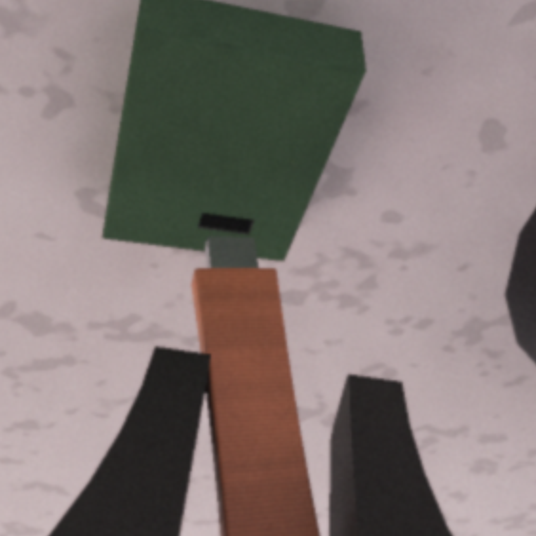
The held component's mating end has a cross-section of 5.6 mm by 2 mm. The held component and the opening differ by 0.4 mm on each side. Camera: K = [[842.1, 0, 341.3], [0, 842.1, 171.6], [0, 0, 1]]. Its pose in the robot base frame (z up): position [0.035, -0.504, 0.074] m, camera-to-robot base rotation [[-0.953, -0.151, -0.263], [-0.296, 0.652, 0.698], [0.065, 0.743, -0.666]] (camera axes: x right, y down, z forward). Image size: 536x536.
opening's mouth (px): (226, 223)
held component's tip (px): (229, 242)
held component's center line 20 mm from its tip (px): (250, 393)
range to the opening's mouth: 10.7 cm
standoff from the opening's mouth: 0.54 cm
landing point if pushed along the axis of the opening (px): (230, 206)
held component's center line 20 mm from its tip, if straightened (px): (224, 397)
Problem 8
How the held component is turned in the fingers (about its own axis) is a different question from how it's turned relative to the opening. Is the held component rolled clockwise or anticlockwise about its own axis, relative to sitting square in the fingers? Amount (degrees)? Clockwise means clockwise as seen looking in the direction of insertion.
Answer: 3° clockwise
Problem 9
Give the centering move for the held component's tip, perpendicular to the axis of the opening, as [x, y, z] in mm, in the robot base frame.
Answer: [-0.1, 3.4, 0.0]
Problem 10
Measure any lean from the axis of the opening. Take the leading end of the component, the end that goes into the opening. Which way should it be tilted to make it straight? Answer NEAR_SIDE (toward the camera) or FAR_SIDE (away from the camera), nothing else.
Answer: NEAR_SIDE
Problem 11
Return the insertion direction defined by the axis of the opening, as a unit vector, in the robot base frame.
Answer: [0.00, 0.00, -1.00]
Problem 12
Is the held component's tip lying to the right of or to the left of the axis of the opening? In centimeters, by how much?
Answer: 0.05 cm right
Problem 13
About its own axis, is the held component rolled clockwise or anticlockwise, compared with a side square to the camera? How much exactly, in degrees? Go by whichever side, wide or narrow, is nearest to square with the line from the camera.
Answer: 14° clockwise
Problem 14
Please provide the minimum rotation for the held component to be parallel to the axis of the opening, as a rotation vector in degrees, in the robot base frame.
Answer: [-3, 7, 0]
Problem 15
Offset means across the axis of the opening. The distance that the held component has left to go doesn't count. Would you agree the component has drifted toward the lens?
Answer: Yes
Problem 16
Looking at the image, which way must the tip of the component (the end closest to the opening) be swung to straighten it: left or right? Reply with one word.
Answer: right
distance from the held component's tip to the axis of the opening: 0.34 cm
